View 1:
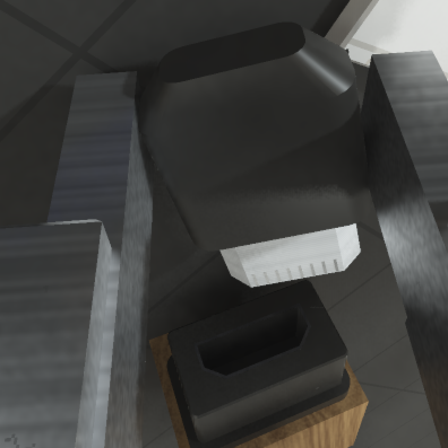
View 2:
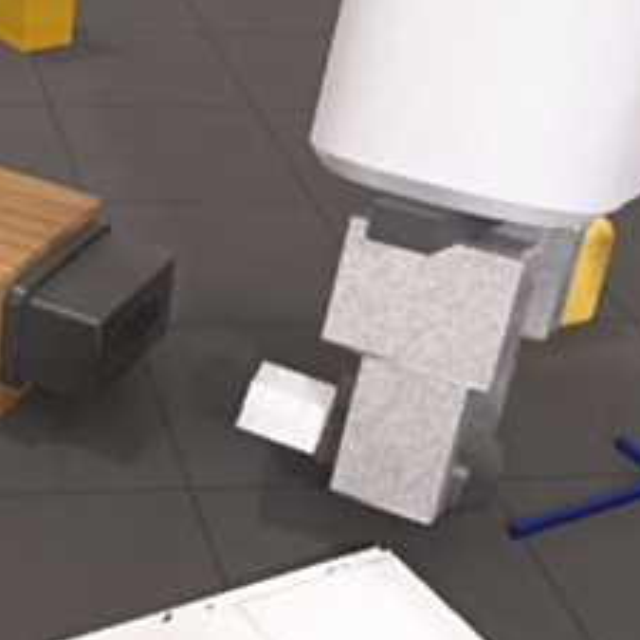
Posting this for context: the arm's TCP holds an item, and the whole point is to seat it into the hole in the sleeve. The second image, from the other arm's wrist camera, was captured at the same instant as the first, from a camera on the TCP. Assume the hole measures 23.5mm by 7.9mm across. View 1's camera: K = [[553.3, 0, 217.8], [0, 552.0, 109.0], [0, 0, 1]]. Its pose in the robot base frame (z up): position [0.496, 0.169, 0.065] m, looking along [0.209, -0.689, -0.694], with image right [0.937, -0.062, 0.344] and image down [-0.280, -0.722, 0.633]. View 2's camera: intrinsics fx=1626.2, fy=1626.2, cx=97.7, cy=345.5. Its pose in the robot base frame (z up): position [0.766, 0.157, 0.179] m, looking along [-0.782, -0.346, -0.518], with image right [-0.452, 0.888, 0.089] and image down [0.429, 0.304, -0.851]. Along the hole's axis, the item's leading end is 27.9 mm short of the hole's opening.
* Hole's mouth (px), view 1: x=255, y=342
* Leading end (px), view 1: x=294, y=260
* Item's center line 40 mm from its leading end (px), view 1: x=242, y=90
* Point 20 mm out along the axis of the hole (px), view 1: x=254, y=296
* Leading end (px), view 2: x=252, y=390
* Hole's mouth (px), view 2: x=135, y=328
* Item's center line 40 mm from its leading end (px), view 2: x=460, y=465
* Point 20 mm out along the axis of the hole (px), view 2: x=229, y=360
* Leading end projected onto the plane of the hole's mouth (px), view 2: x=117, y=344
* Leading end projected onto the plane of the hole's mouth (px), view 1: x=290, y=330
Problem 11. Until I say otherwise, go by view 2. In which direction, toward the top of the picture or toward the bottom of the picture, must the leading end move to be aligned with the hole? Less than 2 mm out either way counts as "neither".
Up
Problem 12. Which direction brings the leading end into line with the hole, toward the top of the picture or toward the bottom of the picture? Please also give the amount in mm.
Up, 4.0 mm
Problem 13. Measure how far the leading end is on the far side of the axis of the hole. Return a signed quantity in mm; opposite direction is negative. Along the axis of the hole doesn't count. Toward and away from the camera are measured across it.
-6.7
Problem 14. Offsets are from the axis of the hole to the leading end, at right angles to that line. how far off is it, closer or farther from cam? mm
closer, 6.7 mm
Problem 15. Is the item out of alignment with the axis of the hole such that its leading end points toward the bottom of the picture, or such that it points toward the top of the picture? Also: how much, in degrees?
Up, 1.0°
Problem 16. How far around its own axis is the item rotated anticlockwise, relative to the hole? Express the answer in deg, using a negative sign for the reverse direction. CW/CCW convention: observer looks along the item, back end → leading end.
-17.5
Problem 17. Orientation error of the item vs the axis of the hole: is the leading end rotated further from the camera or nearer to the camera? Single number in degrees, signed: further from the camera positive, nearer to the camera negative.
-12.0
